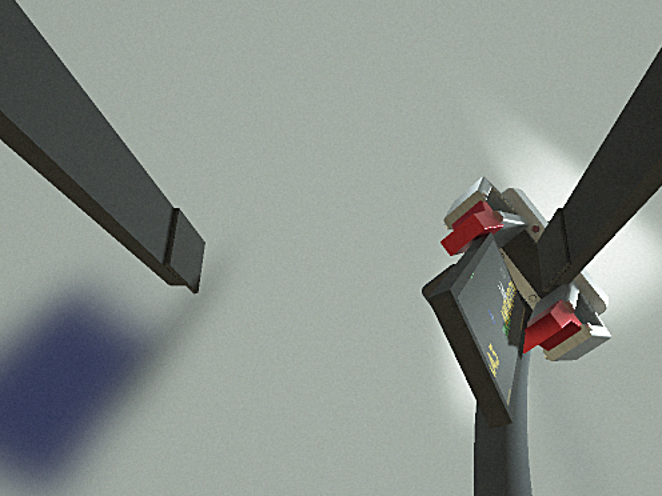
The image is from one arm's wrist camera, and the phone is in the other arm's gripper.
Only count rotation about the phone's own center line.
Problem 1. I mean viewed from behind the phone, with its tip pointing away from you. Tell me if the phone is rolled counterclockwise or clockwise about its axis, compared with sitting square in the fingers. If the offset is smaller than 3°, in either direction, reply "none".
counterclockwise
